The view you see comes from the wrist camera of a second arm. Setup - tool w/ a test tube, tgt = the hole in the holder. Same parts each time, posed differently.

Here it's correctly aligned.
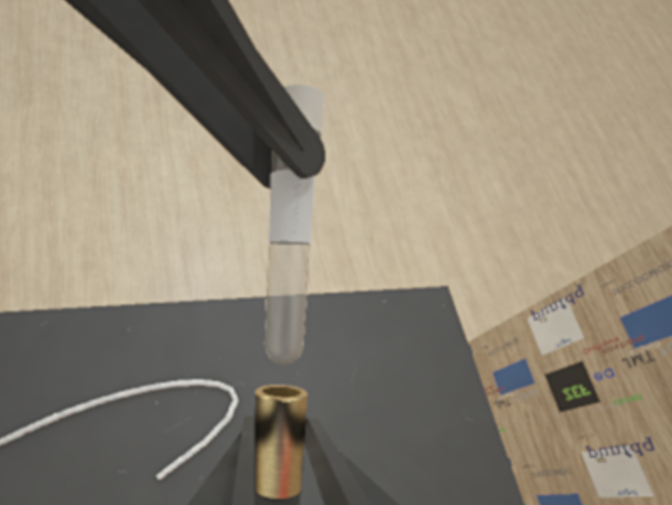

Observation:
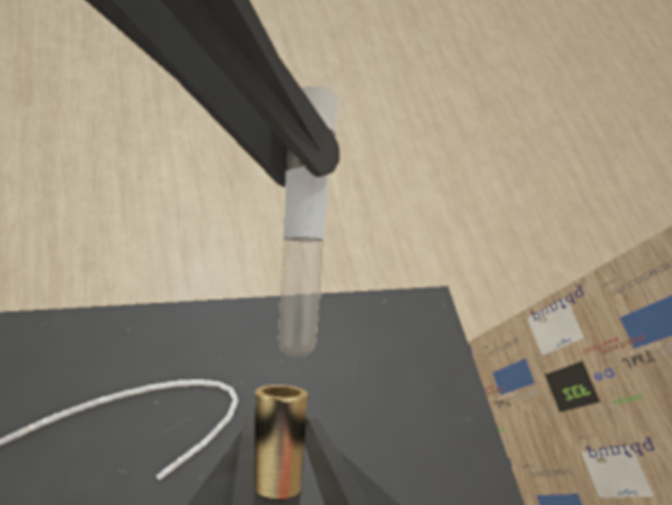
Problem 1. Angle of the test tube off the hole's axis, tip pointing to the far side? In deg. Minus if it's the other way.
-1

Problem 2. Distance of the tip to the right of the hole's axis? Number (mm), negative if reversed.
+4.3

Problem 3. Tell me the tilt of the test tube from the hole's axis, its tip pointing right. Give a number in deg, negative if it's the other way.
0

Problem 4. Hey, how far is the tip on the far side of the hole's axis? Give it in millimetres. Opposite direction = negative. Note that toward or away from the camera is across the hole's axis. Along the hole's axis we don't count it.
+3.1
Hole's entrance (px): (281, 391)
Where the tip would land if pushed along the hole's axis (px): (293, 390)

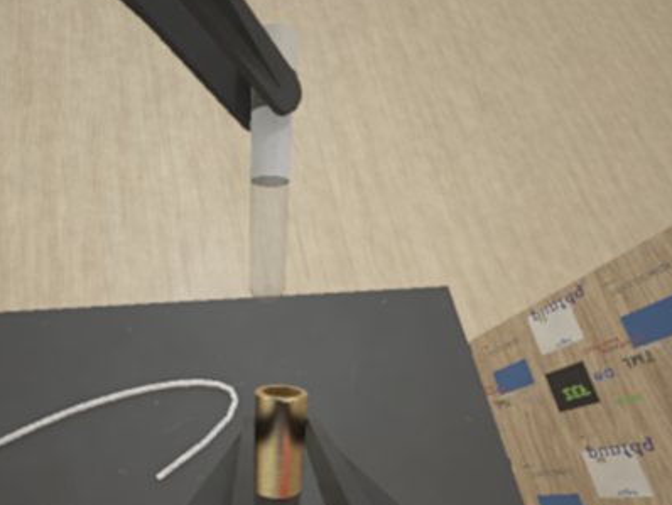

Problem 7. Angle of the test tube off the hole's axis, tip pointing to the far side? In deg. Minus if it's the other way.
-2

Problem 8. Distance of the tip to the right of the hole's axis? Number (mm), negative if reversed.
-6.6

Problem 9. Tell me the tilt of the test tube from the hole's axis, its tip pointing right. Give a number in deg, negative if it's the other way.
+1

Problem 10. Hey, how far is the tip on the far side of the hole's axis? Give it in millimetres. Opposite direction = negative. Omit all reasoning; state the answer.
+8.6
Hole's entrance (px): (281, 391)
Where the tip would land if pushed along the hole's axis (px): (263, 384)
